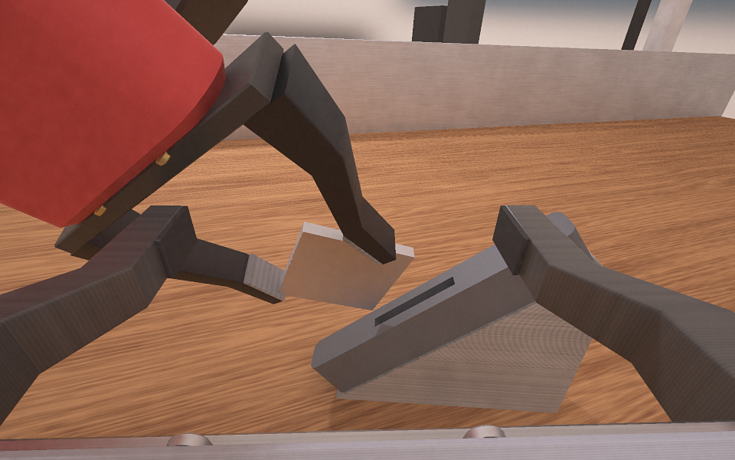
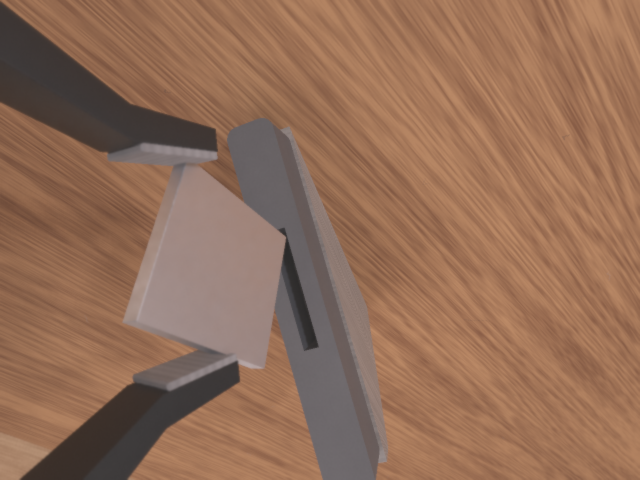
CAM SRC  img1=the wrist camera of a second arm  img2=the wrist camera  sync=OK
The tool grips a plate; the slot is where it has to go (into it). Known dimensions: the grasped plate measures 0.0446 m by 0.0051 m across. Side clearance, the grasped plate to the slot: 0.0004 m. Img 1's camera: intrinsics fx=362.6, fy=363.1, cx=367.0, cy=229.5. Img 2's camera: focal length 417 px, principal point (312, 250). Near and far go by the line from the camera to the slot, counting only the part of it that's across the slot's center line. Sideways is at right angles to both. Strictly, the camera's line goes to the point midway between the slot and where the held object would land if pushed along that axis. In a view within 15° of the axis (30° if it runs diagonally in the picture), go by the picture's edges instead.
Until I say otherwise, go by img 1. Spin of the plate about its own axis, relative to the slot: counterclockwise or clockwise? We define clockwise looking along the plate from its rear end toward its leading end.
Clockwise
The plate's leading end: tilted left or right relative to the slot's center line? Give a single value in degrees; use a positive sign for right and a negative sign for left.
34
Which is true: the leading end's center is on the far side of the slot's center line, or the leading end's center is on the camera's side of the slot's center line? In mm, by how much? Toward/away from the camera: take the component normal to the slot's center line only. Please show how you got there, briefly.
Img 1: leading end at (391, 281), slot at (412, 302)
Img 2: leading end at (270, 298), slot at (294, 289)
Let g be the gap along the axis, d the offset away from img 1's camera, and s the offset to the right in img 1
s ≈ -1.0 mm
In img 1 it looks 13.0 mm out along the axis: 0.82 g + 0.57 d = 13.0
In img 2 it looks 8.5 mm out along the axis: 0.28 g - 0.92 d - 0.28 s = 8.5
Solving: g = 18.2 mm, d = -3.4 mm
Final answer: 3.4 mm to the camera's side
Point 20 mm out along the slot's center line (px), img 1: (388, 274)
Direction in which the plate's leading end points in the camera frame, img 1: [0.92, 0.23, 0.31]
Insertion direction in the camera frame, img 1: [0.61, 0.71, 0.37]
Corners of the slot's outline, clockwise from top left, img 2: (270, 231), (284, 227), (319, 347), (303, 351)
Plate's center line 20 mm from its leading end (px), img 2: (229, 275)
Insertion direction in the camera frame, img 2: [0.22, -0.02, 0.98]
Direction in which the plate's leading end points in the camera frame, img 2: [0.51, 0.43, 0.75]
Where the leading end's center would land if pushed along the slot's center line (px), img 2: (285, 292)
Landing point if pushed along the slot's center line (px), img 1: (413, 306)
